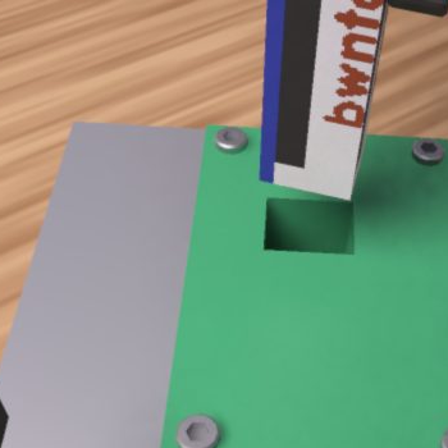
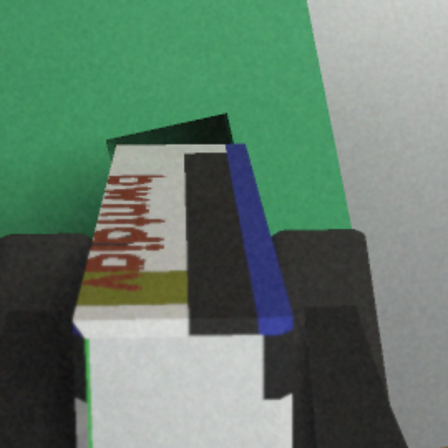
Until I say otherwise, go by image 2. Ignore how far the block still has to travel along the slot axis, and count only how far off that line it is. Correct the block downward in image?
Yes
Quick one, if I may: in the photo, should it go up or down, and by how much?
Down, 1.3 mm
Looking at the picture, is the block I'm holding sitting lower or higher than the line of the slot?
higher
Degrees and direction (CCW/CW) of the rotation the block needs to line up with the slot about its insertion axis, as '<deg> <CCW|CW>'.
11.9 CCW
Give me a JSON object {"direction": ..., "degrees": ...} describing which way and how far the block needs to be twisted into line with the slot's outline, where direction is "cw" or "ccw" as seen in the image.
{"direction": "ccw", "degrees": 11.9}
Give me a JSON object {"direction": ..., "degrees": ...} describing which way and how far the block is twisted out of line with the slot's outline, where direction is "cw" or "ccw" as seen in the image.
{"direction": "cw", "degrees": 11.9}
